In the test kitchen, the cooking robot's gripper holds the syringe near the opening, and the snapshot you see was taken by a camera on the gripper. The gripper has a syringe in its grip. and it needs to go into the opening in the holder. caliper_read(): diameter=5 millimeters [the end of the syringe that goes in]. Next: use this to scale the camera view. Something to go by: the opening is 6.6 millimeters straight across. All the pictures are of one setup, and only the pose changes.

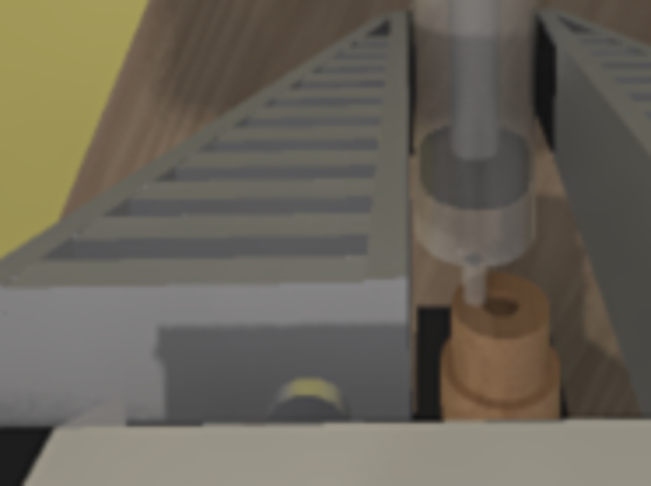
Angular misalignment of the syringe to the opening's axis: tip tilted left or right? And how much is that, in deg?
0 deg
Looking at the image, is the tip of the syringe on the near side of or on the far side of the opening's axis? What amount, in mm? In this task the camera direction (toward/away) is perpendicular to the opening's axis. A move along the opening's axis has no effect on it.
0 mm
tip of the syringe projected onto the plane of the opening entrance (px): (474, 300)

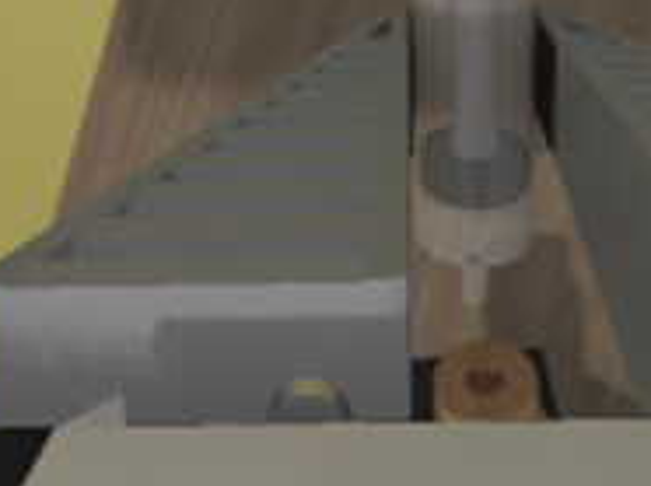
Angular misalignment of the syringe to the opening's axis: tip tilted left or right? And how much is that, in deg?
left, 5 deg
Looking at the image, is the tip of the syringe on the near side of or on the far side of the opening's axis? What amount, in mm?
far side, 10 mm
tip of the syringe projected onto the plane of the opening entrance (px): (478, 333)

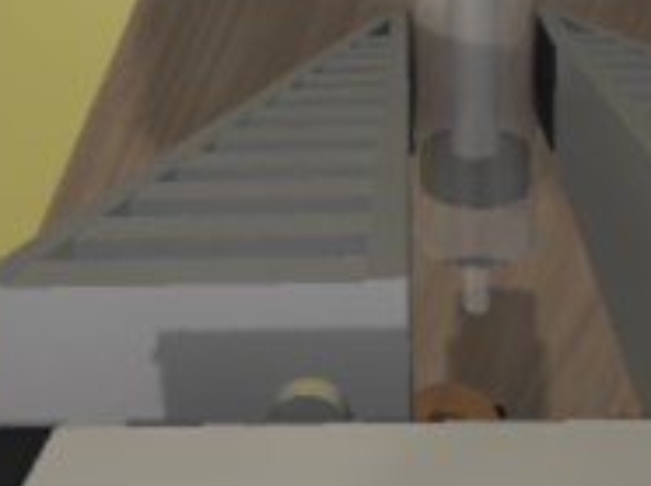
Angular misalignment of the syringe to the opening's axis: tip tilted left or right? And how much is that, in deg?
0 deg
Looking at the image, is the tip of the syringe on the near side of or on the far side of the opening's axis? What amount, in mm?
far side, 4 mm
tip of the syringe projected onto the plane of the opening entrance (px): (477, 402)

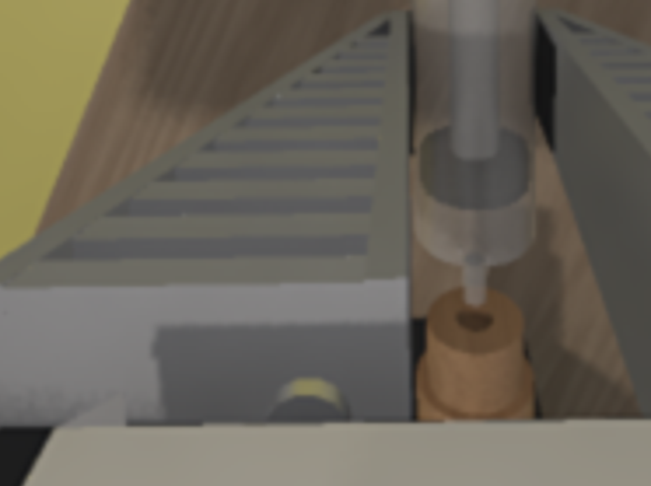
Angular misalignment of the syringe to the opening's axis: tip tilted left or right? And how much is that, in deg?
0 deg
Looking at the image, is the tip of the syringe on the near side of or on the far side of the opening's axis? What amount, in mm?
0 mm
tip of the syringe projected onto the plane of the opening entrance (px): (474, 318)

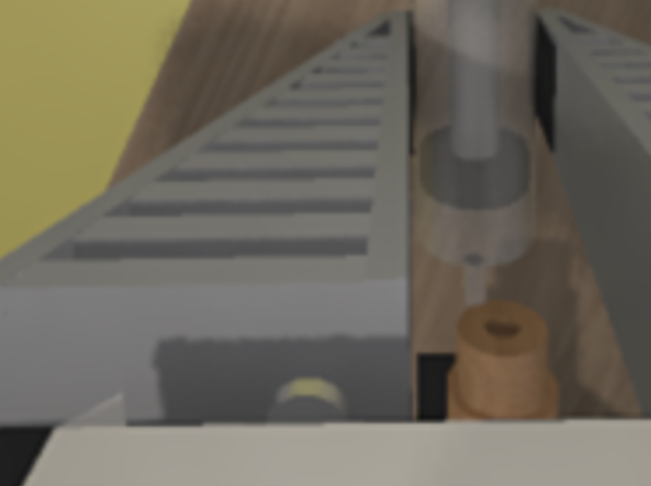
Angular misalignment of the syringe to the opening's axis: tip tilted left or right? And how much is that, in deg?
0 deg
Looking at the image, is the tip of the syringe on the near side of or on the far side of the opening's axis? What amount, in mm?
near side, 9 mm
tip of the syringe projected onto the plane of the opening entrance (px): (475, 356)

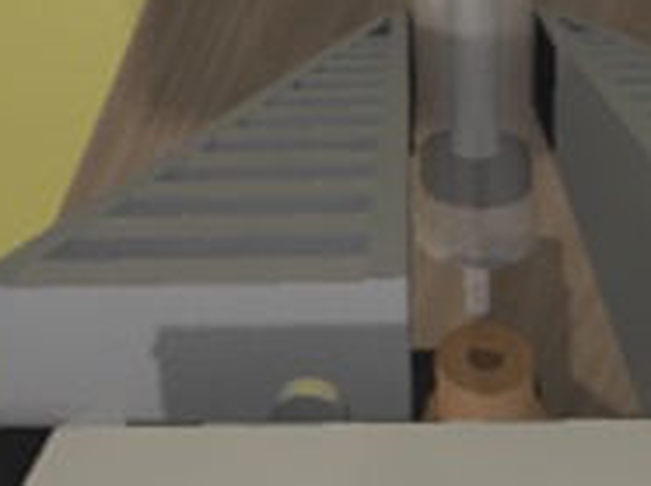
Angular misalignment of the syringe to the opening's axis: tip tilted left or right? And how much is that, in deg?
0 deg
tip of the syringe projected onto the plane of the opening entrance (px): (477, 356)

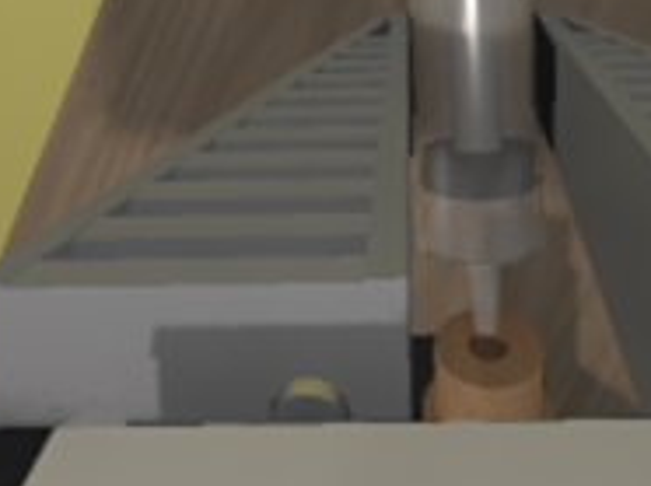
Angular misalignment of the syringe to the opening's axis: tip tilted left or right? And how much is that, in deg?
right, 3 deg
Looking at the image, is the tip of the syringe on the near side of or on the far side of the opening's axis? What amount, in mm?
far side, 3 mm
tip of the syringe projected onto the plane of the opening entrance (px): (485, 332)

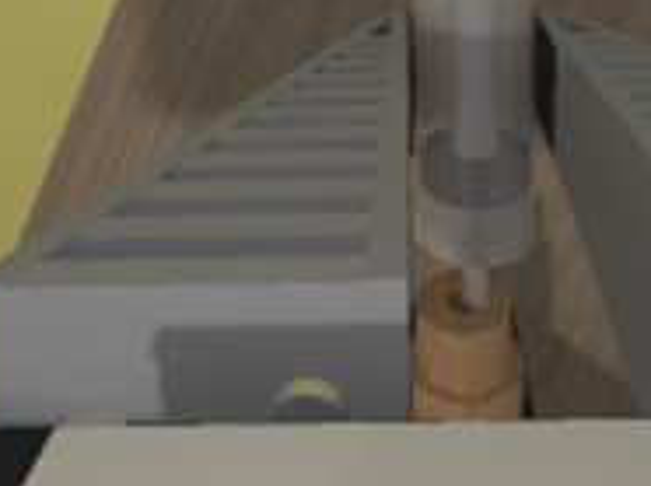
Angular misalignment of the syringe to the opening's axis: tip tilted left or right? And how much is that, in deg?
0 deg
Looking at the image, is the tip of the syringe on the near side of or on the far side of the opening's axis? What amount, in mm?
near side, 1 mm
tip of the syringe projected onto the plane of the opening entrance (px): (475, 305)
